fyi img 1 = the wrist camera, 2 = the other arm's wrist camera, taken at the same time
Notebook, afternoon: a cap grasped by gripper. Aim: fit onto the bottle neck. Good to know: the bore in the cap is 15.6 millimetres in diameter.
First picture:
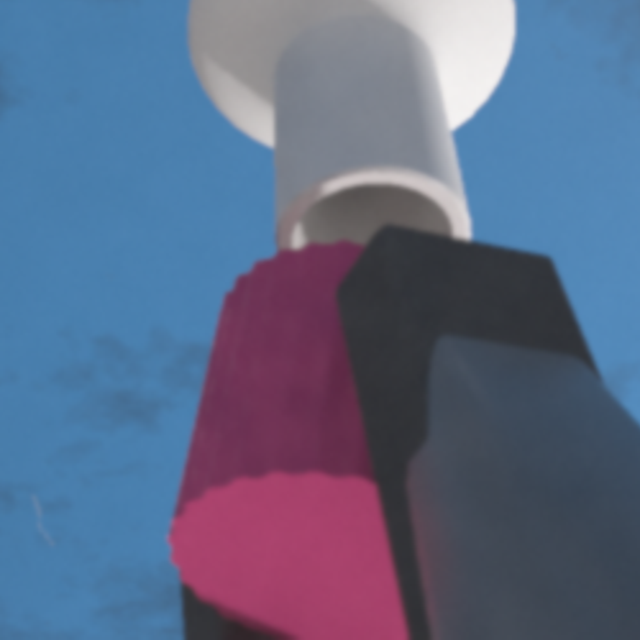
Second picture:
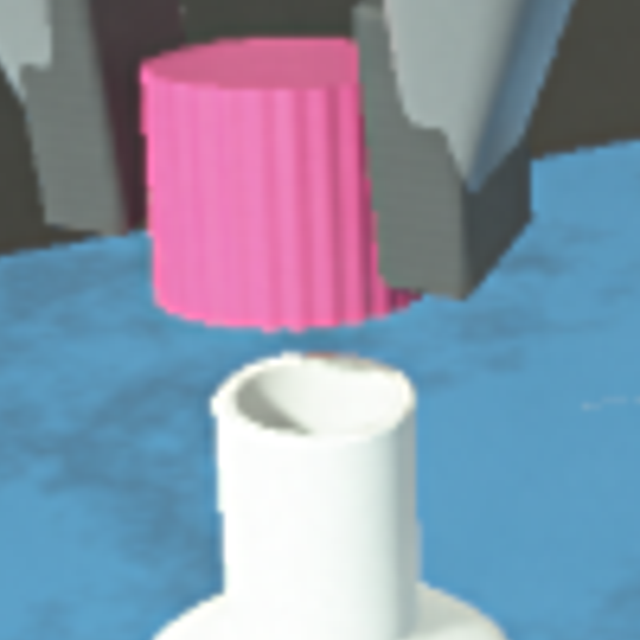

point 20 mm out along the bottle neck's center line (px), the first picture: (399,488)
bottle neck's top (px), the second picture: (315,395)
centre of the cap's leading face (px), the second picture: (293,288)
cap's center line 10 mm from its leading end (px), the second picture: (287,153)
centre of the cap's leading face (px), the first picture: (358,338)

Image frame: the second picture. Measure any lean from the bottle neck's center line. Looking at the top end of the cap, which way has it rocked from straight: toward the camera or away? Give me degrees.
Away from the camera, 9°

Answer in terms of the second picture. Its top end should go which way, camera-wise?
Toward the camera.
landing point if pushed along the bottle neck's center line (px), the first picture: (351,253)

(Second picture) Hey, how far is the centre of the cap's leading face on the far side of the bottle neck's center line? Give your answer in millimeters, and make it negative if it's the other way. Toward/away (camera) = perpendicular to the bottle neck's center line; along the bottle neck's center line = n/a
+1.7
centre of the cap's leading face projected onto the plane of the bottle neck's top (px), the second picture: (297,385)
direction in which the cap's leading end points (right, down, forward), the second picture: [0.01, 0.94, 0.34]
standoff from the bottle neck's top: 7.9 mm
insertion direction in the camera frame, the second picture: [0.00, 0.88, 0.48]
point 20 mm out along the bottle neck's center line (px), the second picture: (303,140)
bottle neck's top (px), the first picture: (373,240)
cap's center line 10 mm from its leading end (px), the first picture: (345,469)
